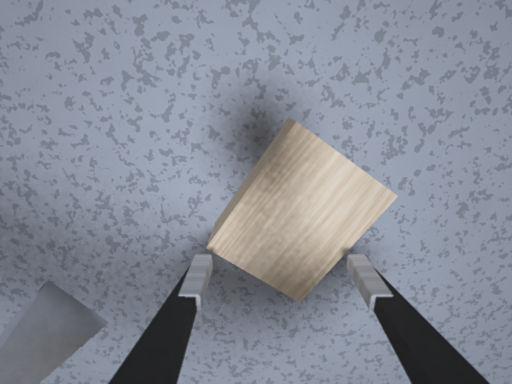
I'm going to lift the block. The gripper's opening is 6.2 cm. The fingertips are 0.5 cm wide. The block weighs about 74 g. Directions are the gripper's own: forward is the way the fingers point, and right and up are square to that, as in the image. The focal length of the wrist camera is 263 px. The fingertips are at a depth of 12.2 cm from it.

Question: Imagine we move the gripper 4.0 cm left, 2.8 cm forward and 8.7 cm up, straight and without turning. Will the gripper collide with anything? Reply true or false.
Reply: true
